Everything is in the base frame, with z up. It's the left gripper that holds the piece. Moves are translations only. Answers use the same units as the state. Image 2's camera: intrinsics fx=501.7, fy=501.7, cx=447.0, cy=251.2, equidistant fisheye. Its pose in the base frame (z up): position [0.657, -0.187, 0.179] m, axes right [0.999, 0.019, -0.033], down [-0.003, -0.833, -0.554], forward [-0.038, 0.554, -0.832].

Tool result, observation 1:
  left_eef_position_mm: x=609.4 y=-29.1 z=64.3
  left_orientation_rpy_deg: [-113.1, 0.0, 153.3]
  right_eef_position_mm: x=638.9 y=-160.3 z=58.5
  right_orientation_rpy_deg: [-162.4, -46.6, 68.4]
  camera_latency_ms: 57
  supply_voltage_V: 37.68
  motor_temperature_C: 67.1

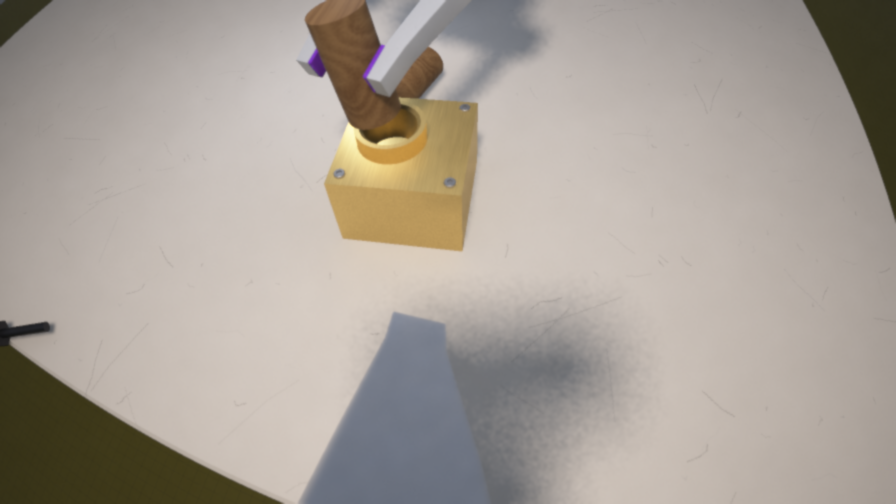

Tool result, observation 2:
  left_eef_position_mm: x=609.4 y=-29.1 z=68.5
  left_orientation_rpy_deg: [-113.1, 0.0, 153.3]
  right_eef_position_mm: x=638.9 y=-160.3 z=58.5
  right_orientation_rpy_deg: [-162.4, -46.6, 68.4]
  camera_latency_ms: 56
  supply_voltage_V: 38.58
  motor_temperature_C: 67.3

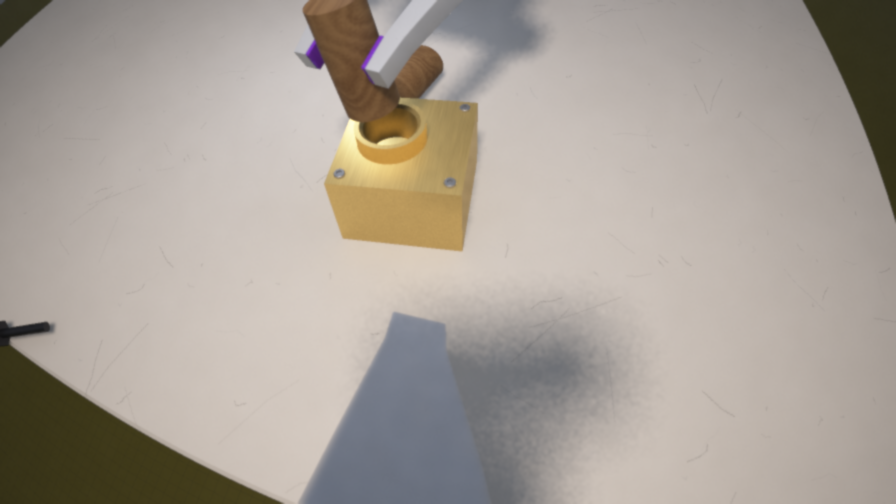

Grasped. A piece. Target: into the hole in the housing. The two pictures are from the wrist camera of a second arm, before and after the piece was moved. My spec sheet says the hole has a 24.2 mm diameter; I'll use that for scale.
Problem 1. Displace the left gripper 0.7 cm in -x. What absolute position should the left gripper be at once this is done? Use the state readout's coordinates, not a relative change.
x=602.4 y=-29.1 z=68.5
